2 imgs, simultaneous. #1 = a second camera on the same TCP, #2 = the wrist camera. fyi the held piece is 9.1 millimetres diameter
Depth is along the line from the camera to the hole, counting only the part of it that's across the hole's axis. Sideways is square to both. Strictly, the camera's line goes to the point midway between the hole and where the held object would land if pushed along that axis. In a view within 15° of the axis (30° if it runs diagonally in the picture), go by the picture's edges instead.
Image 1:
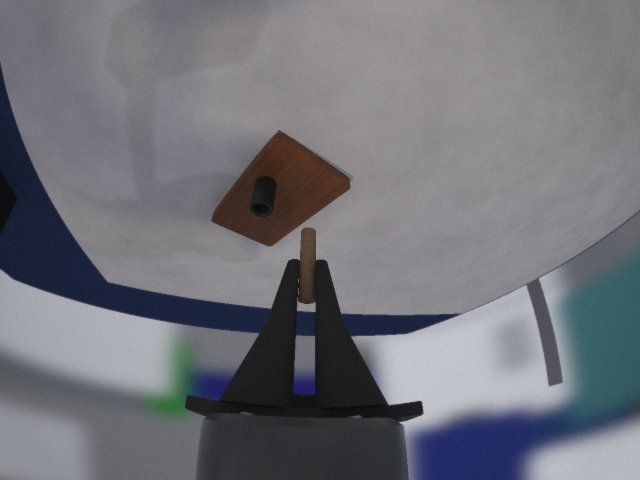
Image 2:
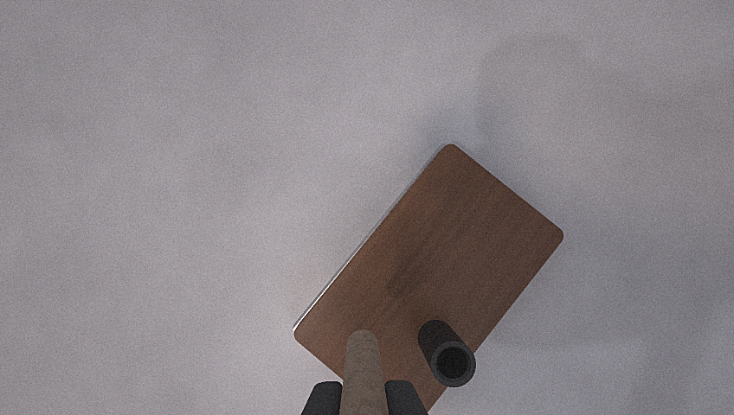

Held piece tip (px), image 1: (308,231)
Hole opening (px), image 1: (261,209)
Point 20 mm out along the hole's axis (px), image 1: (256,237)
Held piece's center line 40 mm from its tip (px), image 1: (306,294)
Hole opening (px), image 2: (453,364)
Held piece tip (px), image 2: (362,345)
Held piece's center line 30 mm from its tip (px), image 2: (363,407)
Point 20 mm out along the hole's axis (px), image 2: (477,400)
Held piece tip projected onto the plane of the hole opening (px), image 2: (362,334)
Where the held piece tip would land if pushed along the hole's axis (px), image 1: (309,219)
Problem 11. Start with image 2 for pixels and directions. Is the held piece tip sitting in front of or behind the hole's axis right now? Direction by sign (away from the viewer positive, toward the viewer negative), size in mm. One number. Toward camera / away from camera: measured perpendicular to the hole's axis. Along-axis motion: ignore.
-19.2
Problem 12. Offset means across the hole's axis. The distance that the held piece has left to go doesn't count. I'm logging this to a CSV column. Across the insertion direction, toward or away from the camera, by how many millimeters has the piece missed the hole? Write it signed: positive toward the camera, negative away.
19.2
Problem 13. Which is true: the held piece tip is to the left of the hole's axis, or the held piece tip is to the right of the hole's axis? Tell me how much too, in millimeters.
Left, 23.7 mm
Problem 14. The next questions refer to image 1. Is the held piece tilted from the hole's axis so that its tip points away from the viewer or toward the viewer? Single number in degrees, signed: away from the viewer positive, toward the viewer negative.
0
